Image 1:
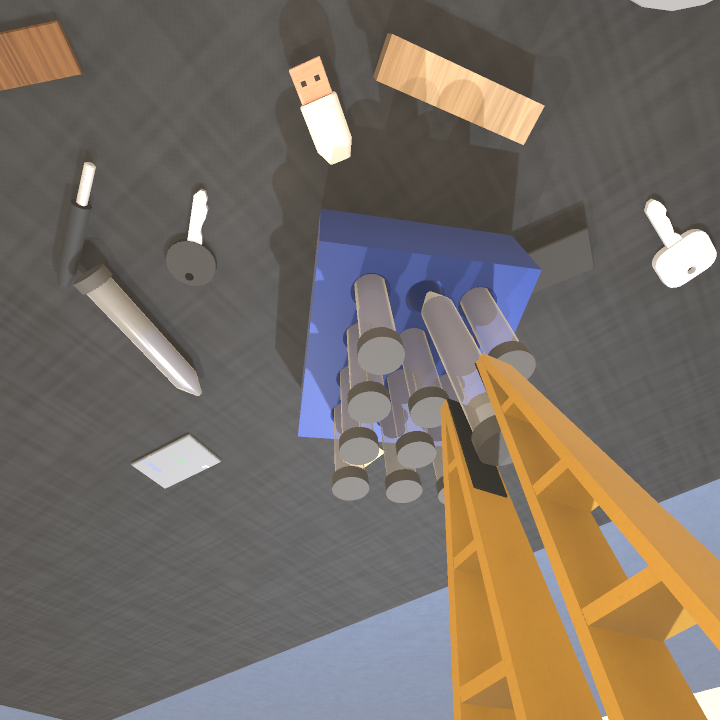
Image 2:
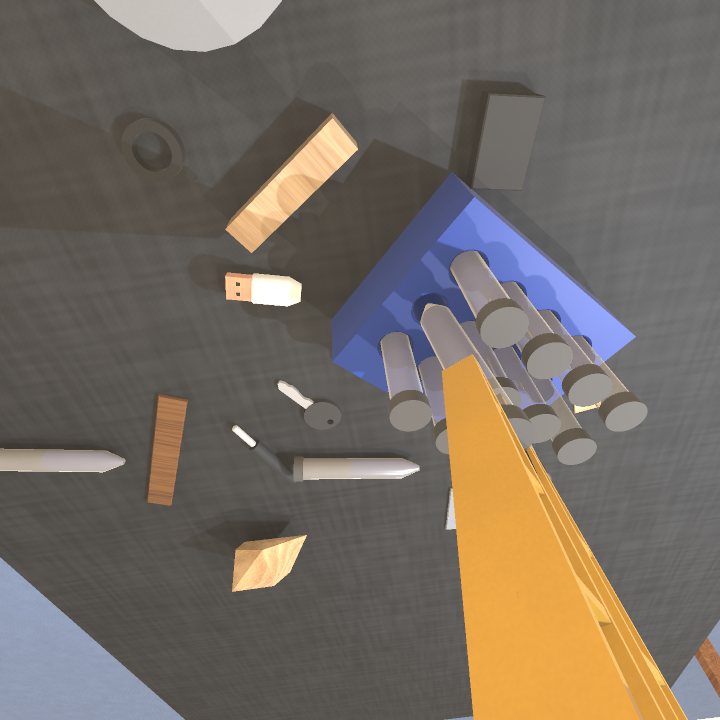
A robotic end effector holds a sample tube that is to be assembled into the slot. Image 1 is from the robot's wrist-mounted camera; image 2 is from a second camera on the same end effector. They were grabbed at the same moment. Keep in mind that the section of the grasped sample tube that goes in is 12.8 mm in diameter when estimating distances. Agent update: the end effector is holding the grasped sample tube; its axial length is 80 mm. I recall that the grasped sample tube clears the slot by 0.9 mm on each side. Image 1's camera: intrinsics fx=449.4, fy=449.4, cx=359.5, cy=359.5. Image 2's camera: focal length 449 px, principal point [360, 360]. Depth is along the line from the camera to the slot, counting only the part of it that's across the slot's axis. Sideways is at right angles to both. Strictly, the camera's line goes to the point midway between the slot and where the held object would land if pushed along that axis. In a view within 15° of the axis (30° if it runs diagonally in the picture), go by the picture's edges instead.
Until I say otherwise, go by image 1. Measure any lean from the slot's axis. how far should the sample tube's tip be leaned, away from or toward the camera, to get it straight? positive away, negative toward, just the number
+4°
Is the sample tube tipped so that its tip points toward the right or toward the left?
Its tip points toward the left.
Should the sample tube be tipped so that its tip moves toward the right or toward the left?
Its tip should move toward the right.
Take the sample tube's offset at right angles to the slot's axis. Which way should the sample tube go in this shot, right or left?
It should go left.
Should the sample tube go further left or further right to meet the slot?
left
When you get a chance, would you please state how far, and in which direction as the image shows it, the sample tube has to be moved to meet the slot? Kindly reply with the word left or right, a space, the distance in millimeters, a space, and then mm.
left 2.2 mm
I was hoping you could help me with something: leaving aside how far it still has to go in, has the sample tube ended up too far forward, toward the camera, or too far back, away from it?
forward
